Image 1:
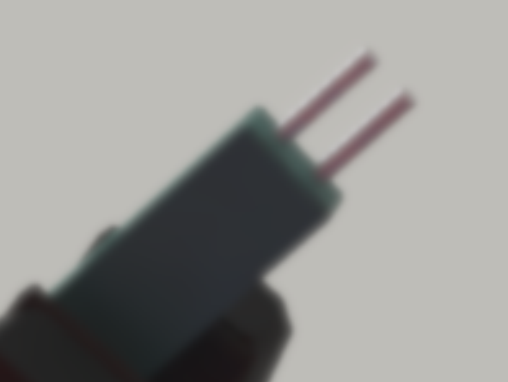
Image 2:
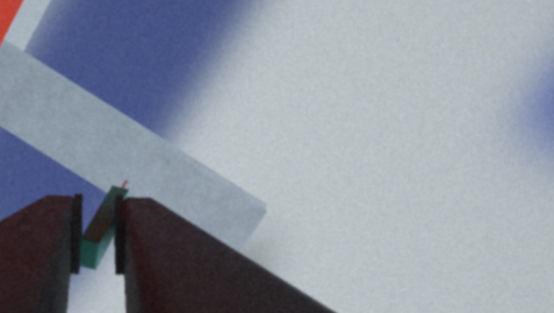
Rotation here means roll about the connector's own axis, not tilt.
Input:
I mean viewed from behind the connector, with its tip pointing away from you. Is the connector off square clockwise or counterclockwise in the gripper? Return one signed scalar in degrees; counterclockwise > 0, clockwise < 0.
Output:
-7
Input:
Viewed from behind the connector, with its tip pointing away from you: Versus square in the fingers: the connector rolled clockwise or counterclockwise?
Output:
clockwise
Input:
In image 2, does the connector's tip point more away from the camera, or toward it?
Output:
away
